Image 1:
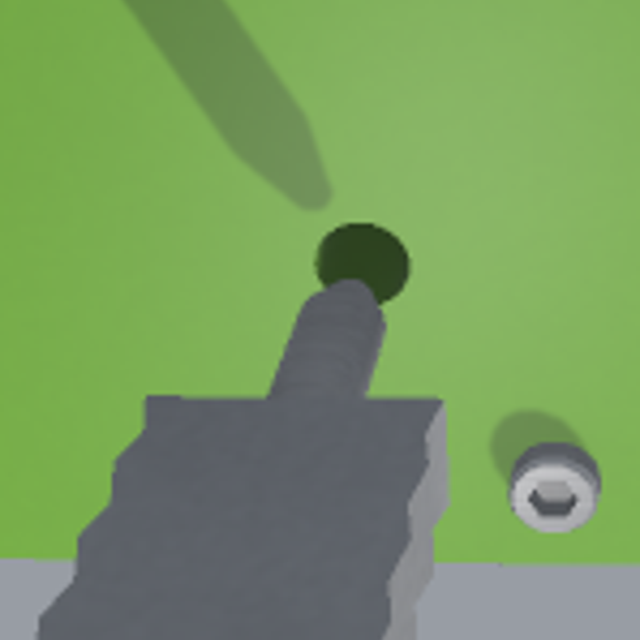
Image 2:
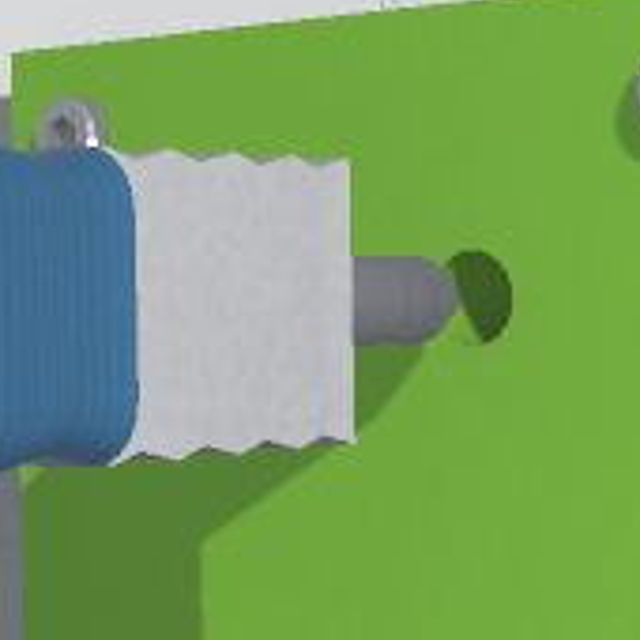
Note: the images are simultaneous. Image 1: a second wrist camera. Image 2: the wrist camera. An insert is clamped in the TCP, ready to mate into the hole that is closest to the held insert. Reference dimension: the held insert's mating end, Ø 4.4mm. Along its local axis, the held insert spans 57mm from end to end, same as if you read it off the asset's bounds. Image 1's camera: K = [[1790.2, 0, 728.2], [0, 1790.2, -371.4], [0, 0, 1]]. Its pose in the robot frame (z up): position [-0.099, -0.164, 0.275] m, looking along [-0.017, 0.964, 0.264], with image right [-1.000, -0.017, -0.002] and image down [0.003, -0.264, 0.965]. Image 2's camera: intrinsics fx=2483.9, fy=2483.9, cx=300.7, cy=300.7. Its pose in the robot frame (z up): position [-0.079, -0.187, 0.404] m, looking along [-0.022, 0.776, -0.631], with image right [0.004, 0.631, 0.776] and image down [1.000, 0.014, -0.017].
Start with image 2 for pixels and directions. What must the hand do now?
It's lined up and straight, so guide it straight in.
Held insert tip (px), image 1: (351, 297)
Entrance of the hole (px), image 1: (362, 264)
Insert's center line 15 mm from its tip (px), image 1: (275, 519)
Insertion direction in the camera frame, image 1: [0.01, -0.26, 0.96]
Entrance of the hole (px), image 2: (472, 298)
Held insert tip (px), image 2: (441, 299)
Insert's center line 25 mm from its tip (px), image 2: (95, 306)
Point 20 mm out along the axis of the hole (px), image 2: (214, 303)
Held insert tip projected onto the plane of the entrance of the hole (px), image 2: (472, 298)
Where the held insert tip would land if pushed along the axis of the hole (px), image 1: (362, 264)
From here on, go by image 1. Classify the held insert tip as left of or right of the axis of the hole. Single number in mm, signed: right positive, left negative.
0
